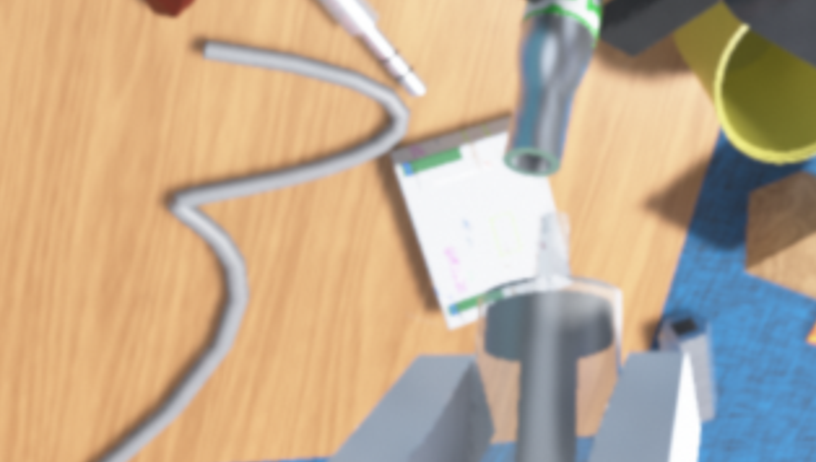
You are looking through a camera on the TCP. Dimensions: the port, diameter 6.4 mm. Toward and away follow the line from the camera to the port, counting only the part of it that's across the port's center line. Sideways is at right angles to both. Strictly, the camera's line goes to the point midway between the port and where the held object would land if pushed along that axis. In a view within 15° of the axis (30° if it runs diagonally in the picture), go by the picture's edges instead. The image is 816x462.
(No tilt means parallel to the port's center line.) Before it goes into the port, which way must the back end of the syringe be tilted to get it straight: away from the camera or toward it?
The back end must be tilted 4° toward the camera.
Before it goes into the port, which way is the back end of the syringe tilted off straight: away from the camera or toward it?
The back end is tilted 4° away from the camera.
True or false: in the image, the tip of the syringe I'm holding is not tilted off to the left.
False
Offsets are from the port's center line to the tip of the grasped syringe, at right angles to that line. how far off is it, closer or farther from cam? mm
farther, 4.3 mm
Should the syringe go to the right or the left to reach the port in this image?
The left
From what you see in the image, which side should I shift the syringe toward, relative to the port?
The left
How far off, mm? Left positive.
-5.3 mm
